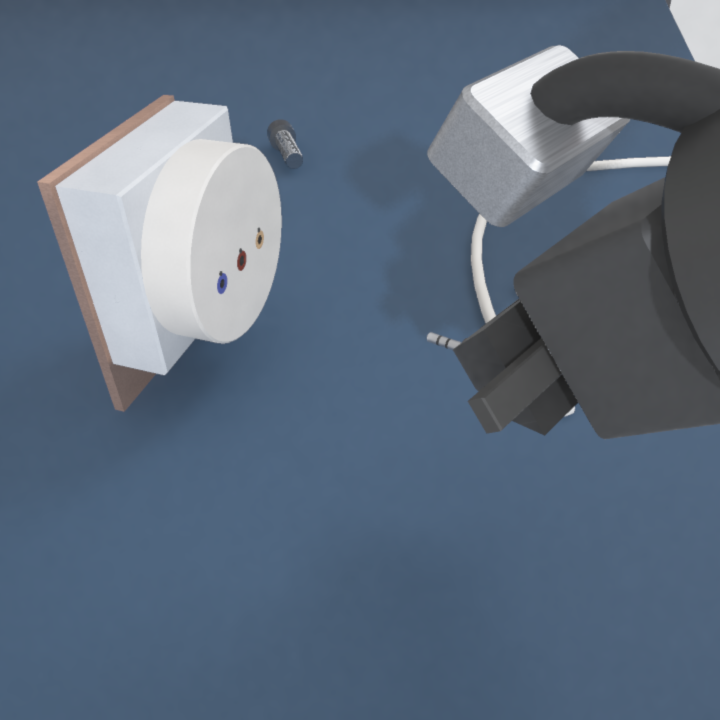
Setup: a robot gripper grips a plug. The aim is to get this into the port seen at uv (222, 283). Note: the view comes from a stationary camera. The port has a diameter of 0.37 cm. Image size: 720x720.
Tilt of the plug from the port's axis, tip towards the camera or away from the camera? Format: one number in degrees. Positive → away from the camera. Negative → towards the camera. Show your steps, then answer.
If it were straight, the plug would be seen about 79° from end-on
It's seen about 63° from end-on
Its rear end leans 79 - 63 = 16° towards the camera, so its tip points away from the camera
So: 16

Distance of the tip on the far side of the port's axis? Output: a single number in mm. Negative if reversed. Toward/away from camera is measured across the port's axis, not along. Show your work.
Tip at (428, 336), port at (222, 283)
Gap along the axis ≈ 83.0 mm
Pushed straight in, it lands at (213, 296)
Its miss has a component of 6.8 px towards the camera
Scale that way ≈ 1.25 px/mm
Offset = 6.8 / 1.25 = 5.4 mm
So: -5.4

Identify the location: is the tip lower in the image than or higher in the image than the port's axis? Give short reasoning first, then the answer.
Tip at (428, 336), port at (222, 283)
Gap along the axis ≈ 83.0 mm
Pushed straight in, it lands at (213, 296)
Its miss has a component of 14.2 px down in the image
Scale that way ≈ 2.65 px/mm
Offset = 14.2 / 2.65 = 5.4 mm
So: lower

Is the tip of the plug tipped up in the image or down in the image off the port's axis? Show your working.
Tip at (428, 336)
10 mm back along its center line: (453, 345)
If it were straight, that would be at (456, 342)
The difference has a component of 3.8 px down in the image
At about 2.97 px/mm, that's 3.8 / 2.97 = 1.3 mm
Its rear end leans asin(1.3 / 10) = 7° that way, so its tip points up in the image
So: up

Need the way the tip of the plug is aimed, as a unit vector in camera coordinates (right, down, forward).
[-0.80, -0.30, 0.52]

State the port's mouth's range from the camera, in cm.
28.5 cm

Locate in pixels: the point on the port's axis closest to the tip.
(434, 321)

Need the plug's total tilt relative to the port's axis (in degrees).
18°
